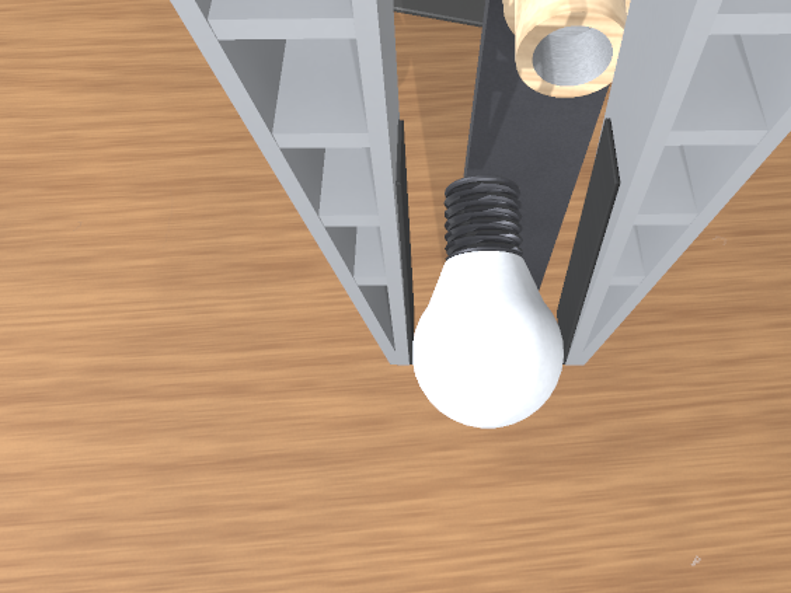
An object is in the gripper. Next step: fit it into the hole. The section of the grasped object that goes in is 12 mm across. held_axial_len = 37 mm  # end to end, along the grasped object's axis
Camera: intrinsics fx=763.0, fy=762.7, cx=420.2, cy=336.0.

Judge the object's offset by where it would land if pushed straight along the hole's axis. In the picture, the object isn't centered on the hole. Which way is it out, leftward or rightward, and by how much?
Leftward, 15.0 mm
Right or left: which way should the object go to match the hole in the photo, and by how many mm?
Right, 15.0 mm
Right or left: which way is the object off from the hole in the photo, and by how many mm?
Left, 15.0 mm
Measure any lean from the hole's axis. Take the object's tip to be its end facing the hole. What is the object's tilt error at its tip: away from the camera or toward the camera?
The tip is off by 13.7° toward the camera.
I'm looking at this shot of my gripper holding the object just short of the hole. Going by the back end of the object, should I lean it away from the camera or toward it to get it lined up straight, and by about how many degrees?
Toward the camera, 13.7°
